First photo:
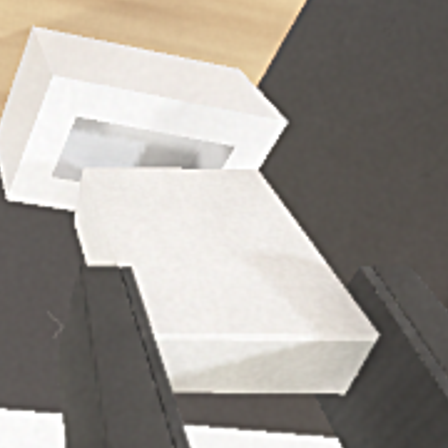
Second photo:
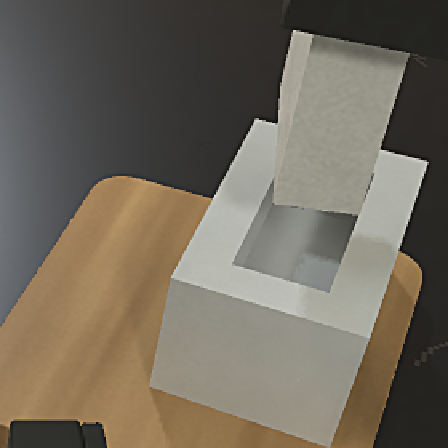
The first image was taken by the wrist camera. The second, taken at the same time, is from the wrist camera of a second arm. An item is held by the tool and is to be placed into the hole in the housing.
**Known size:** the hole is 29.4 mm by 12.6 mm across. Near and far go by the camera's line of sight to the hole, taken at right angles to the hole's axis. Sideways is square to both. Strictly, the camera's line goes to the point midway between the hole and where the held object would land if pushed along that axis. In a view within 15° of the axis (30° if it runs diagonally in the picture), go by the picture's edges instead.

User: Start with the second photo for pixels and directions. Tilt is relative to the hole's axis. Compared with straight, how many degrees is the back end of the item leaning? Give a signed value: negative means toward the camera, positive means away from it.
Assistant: -2.0°
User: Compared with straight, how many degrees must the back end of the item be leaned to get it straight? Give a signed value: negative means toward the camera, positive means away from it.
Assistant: +2.0°
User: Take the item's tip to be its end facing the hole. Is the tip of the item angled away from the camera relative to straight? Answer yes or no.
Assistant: yes
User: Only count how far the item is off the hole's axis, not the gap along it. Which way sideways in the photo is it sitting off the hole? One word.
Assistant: left
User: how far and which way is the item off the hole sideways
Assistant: 1 mm left
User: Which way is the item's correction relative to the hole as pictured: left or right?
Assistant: Right
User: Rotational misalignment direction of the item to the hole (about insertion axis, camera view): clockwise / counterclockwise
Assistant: counterclockwise
